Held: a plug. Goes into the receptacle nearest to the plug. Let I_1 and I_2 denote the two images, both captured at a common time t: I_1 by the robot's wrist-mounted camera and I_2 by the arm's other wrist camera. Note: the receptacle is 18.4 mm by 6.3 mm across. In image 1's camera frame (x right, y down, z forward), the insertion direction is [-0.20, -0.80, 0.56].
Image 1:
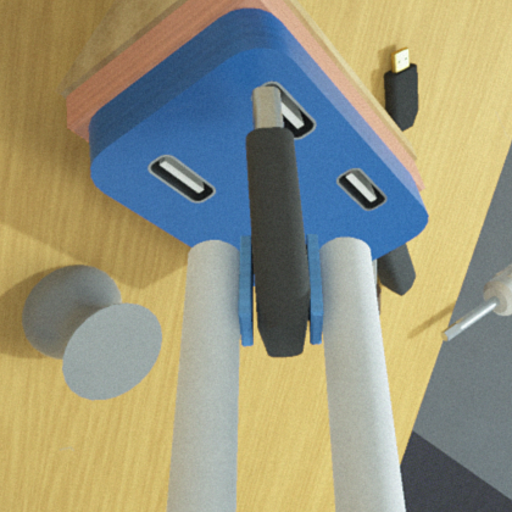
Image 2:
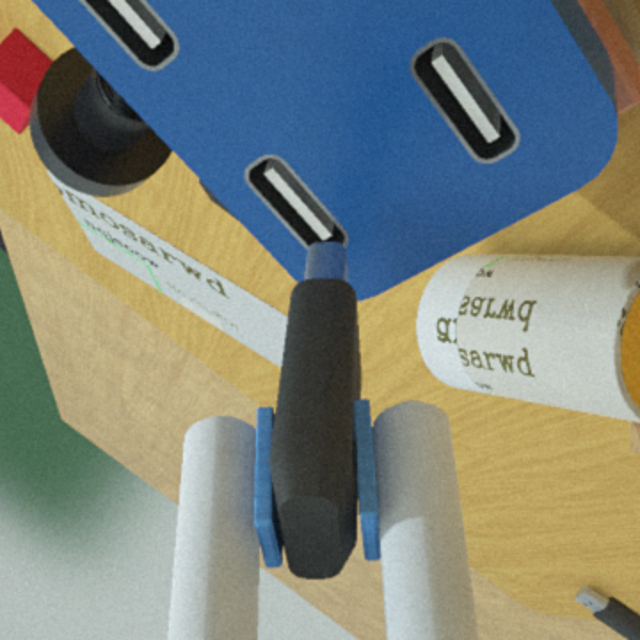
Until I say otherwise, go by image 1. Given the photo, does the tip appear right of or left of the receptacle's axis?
left
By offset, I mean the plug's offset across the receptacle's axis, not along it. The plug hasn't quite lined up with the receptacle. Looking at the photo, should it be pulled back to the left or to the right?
It should be pulled back to the right.
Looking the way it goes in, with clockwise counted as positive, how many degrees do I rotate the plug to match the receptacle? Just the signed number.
-34
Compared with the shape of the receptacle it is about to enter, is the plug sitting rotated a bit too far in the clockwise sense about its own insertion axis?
Yes
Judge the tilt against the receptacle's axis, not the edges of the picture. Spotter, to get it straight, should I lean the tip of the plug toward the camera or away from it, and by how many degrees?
Away from the camera, 4°
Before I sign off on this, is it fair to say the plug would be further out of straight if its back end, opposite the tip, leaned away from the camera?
Yes
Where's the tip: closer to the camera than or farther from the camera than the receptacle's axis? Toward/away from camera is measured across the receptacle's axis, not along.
closer
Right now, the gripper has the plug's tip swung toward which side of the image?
Right
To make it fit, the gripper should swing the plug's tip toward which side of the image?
Left
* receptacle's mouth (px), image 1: (284,111)
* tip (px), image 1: (266,117)
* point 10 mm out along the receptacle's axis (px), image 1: (293,142)
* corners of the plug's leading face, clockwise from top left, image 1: (250,86), (280,85), (279,144), (253,145)
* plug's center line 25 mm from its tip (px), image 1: (274,216)
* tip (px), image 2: (330,293)
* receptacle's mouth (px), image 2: (297,208)
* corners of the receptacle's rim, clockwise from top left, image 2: (242,173), (273,153), (350,241), (319,258)
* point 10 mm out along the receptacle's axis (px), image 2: (285,247)
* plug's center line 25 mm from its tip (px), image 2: (322,396)
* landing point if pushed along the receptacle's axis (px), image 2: (339,253)
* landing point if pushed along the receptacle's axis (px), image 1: (257,86)
